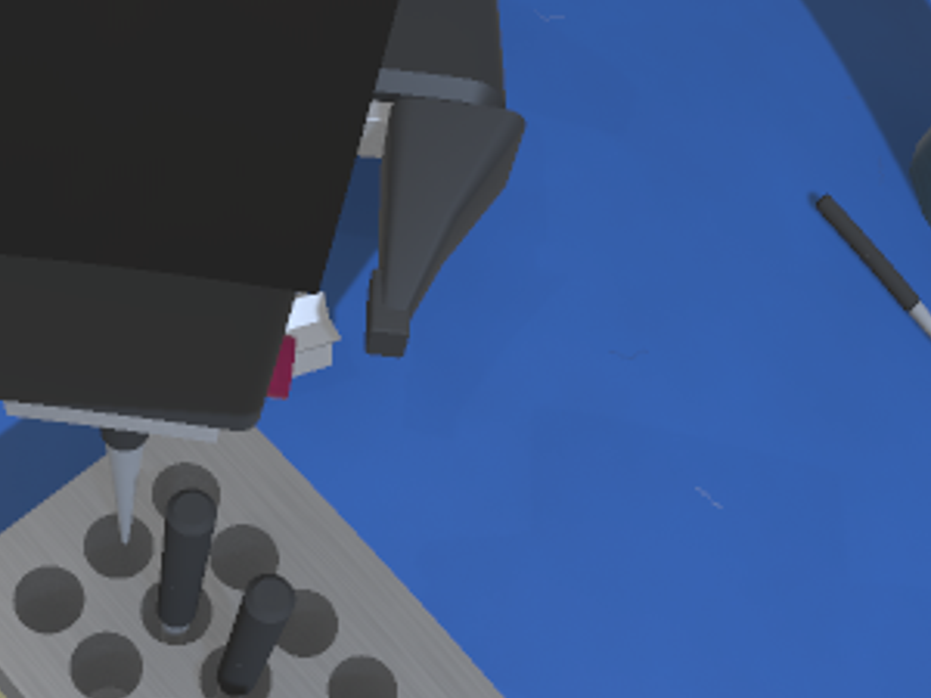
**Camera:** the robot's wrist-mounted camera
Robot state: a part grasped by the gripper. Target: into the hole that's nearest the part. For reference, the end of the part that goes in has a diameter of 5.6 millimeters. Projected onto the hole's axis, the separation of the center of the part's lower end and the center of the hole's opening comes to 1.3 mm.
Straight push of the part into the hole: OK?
Yes. It's lined up and straight, so guide it straight in.
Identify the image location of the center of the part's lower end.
[124, 540]
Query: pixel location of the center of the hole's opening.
[118, 545]
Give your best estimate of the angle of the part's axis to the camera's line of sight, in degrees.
21
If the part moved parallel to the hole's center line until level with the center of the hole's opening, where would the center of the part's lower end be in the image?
[124, 543]
